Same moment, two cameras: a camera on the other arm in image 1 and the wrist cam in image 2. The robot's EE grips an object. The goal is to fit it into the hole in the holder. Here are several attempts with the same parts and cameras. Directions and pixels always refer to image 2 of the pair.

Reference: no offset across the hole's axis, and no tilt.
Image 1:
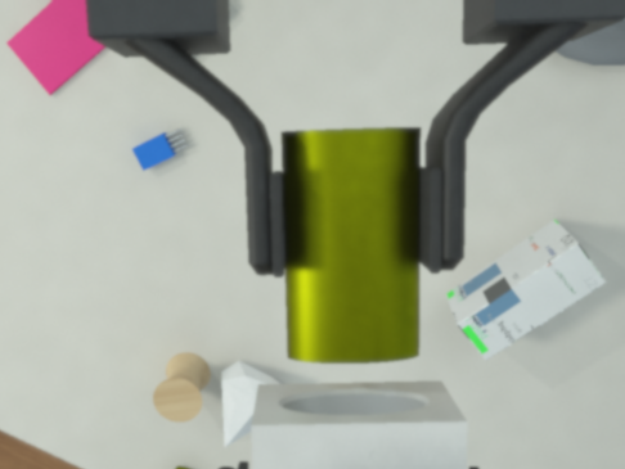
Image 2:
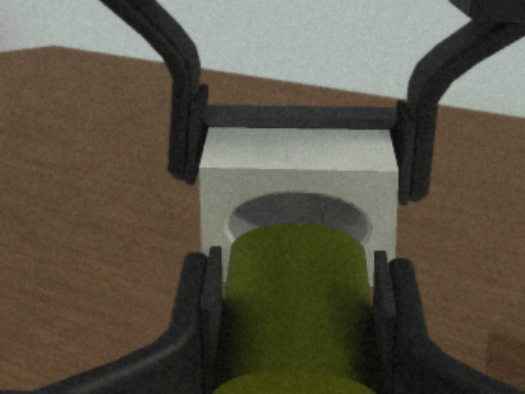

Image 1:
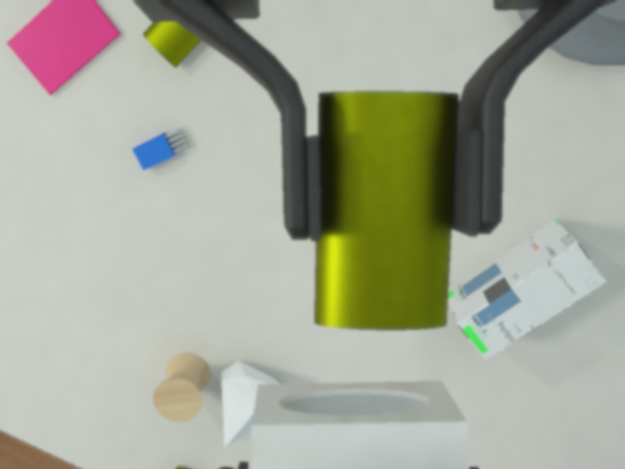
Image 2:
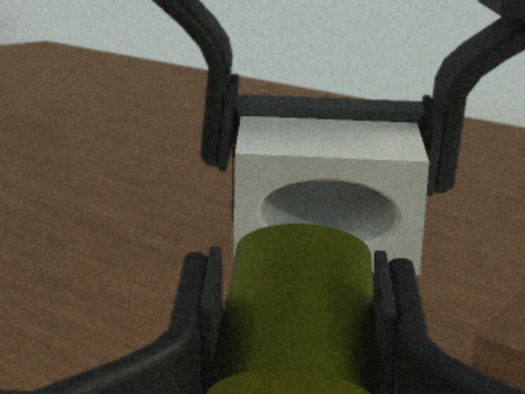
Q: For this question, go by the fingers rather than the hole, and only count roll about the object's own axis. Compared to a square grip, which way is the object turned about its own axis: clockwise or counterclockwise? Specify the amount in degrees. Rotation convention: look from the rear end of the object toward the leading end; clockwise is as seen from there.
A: 0 degrees

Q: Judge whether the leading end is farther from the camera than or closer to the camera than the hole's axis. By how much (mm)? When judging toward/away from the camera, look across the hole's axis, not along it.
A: 0.3 mm closer

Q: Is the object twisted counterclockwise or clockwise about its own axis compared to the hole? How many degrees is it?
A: 2 degrees counterclockwise
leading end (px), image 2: (303, 252)
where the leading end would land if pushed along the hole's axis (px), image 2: (302, 213)

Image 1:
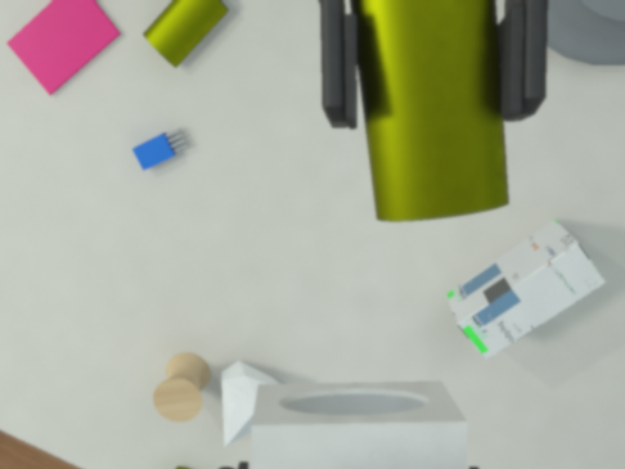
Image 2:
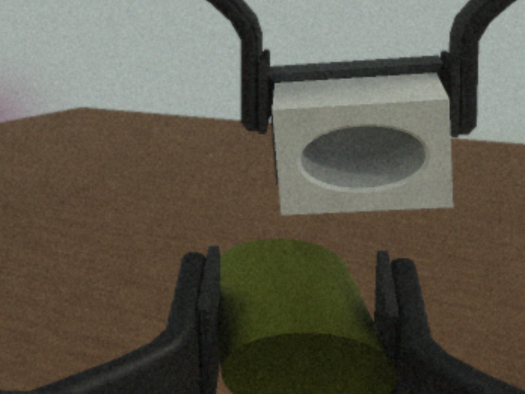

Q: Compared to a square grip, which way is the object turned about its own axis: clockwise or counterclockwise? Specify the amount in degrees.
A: 3 degrees clockwise

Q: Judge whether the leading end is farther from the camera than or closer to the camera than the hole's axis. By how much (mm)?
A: 5.9 mm farther

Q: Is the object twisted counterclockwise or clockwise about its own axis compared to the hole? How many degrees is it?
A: 8 degrees clockwise

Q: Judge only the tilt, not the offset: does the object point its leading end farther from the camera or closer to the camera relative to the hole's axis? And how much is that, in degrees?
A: 9 degrees farther
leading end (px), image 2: (281, 270)
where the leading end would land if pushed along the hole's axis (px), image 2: (285, 192)

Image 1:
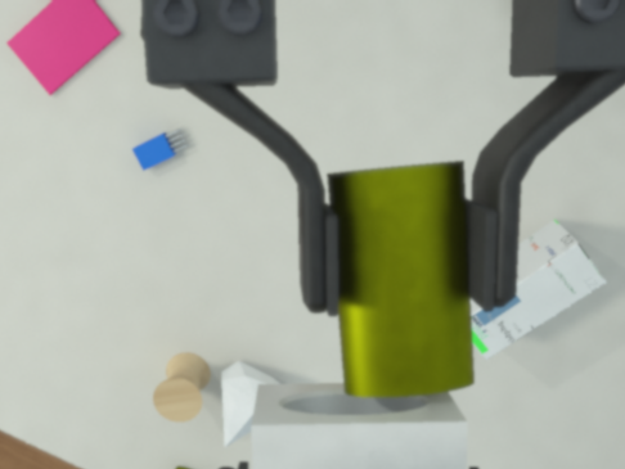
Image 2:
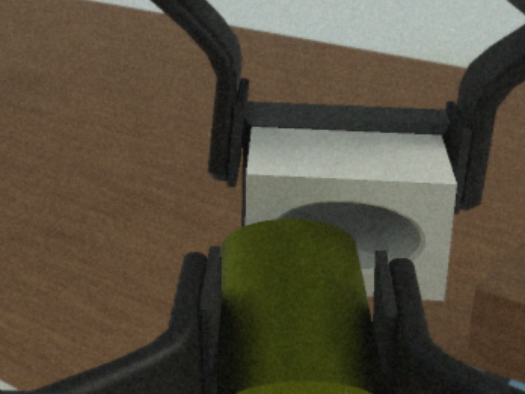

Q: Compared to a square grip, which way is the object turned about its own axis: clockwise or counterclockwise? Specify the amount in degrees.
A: 0 degrees

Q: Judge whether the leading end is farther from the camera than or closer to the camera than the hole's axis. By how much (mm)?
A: 0.2 mm farther

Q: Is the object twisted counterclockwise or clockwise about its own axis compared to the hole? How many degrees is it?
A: 2 degrees counterclockwise

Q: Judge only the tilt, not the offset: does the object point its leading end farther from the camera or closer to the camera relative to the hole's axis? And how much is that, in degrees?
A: 1 degree closer
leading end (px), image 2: (288, 247)
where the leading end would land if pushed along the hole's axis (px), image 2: (288, 240)

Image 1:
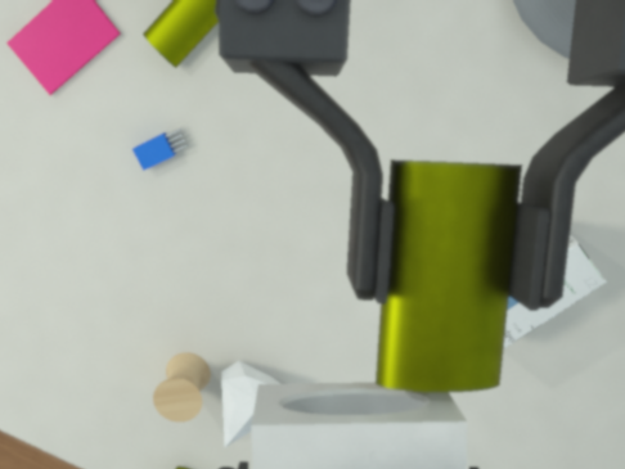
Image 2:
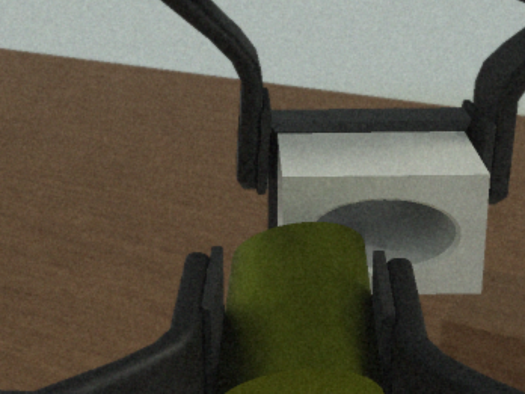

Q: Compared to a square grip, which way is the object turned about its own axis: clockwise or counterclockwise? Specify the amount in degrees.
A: 12 degrees counterclockwise

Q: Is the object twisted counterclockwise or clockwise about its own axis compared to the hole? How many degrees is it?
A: 12 degrees counterclockwise

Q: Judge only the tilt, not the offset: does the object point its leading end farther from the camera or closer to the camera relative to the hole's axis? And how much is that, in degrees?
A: 1 degree farther
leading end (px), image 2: (297, 252)
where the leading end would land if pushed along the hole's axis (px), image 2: (296, 244)
